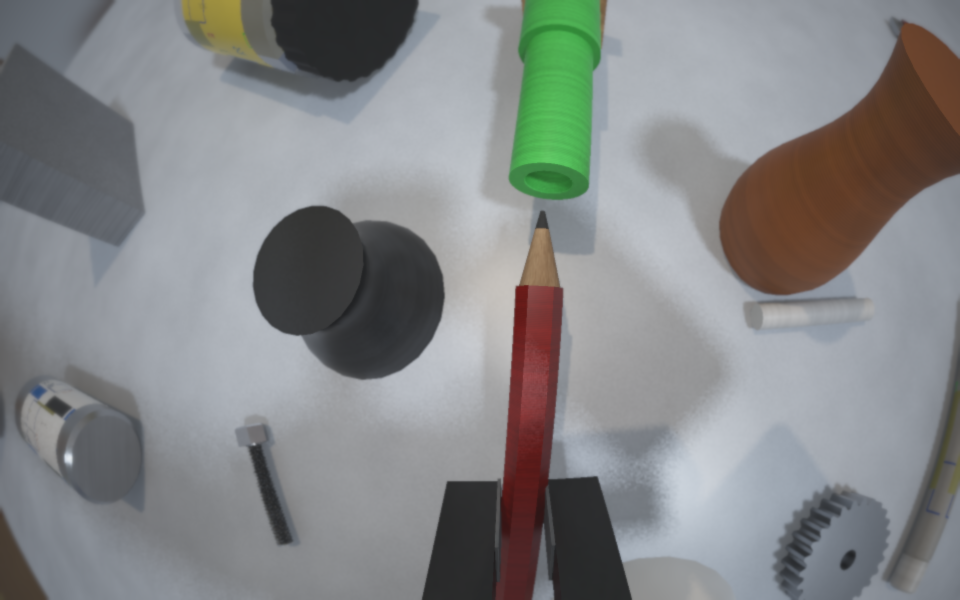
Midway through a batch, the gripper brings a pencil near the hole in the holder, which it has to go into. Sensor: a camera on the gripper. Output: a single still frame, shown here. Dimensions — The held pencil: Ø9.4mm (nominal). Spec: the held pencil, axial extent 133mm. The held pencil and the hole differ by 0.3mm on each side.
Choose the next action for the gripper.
Tilt the pencil's back end 4° left and 10° toward the camera, pivoting on its leading end. Move the pencil 0.6 mm right and 3.4 mm away from the camera. Then guide it straight in.
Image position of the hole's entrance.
(548, 182)
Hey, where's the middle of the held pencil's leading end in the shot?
(542, 211)
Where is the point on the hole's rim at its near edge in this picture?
(549, 171)
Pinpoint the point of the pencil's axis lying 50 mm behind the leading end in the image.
(527, 458)
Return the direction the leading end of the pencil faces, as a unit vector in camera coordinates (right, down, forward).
[0.05, -1.00, -0.01]
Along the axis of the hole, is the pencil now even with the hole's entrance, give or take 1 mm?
no
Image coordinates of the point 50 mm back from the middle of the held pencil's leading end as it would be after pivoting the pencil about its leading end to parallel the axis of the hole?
(507, 470)
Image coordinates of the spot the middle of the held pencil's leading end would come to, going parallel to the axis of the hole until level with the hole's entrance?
(546, 175)
